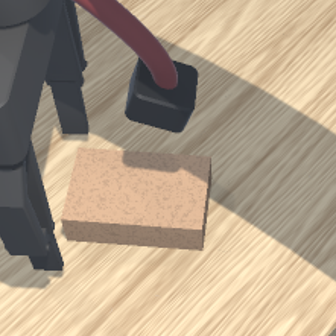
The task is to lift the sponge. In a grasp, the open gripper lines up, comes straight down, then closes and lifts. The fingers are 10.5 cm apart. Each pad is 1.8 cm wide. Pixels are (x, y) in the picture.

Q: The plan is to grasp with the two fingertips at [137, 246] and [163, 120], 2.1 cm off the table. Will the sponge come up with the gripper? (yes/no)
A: yes
